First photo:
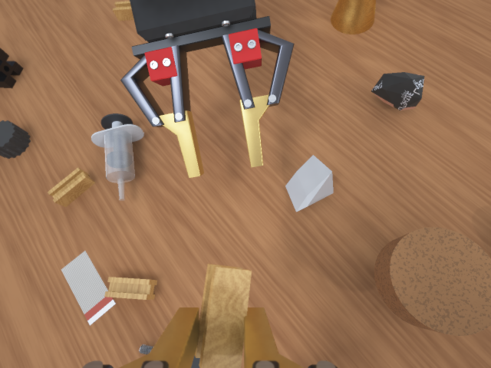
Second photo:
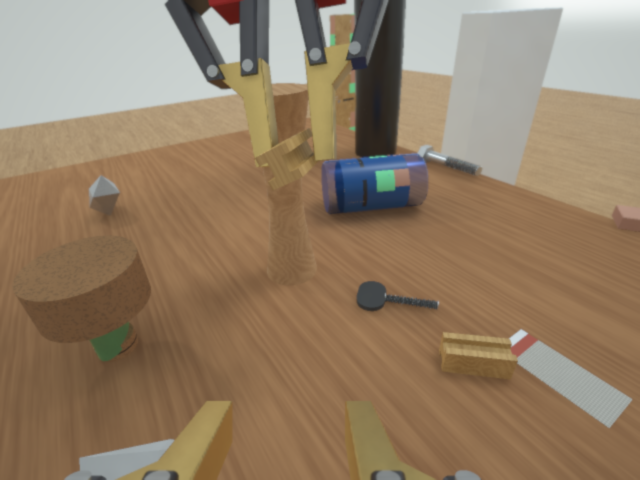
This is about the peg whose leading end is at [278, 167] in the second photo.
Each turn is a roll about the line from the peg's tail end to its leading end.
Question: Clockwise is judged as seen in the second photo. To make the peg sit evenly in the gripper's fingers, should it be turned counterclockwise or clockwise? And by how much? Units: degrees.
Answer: Clockwise, 19°

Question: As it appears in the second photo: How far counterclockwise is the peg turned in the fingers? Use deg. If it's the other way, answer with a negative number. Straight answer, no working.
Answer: 19
